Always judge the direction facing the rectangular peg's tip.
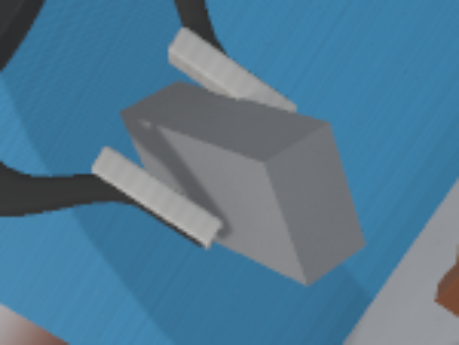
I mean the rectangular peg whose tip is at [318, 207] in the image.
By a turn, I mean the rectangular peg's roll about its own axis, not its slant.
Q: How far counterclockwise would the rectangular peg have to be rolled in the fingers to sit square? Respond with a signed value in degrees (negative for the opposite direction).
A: 28
